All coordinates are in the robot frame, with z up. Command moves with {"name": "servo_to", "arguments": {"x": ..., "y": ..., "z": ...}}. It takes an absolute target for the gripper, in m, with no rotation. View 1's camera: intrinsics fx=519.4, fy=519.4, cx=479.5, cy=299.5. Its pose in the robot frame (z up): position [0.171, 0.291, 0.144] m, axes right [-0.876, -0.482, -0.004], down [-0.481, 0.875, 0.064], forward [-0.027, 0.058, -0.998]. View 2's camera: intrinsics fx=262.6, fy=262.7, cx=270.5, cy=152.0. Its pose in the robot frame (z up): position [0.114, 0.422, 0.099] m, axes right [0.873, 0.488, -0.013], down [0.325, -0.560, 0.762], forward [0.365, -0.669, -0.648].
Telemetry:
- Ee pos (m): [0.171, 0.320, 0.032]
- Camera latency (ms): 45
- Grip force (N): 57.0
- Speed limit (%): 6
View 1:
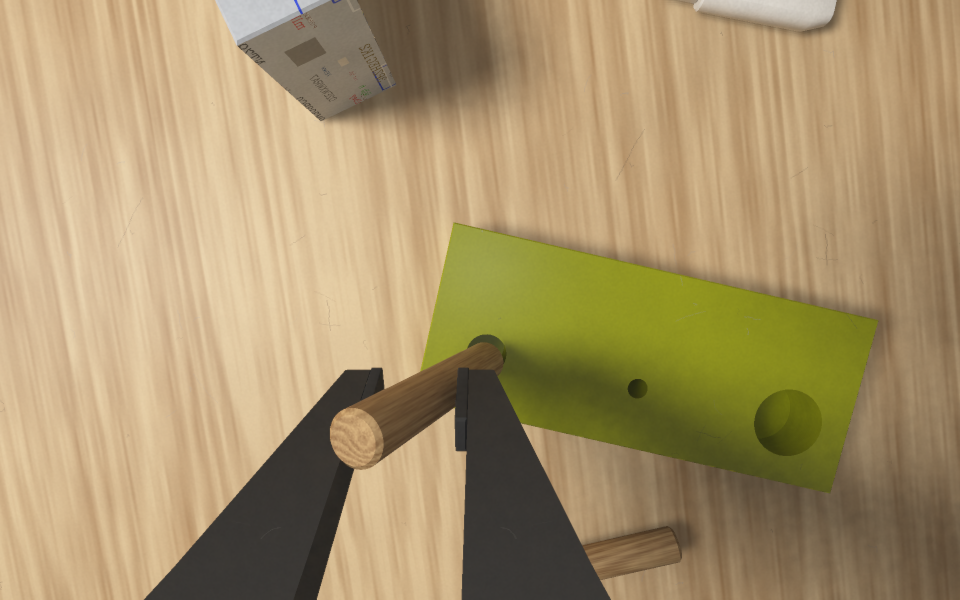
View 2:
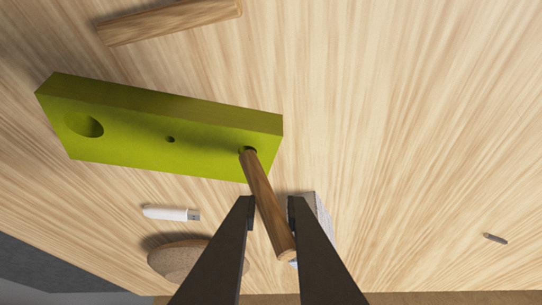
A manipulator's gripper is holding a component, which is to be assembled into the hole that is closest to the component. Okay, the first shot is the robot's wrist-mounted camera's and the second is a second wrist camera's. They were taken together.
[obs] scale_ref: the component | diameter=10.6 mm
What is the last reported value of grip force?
57.0 N
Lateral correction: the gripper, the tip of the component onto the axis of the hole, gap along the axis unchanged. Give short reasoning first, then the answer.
Now at [0.171, 0.320, 0.032]
Move by [0.001, -0.001, 0.000]
x: 0.171 + 0.001 = 0.172
y: 0.320 - 0.001 = 0.319
z: 0.032 + 0.000 = 0.032
=> {"name": "servo_to", "arguments": {"x": 0.172, "y": 0.319, "z": 0.032}}
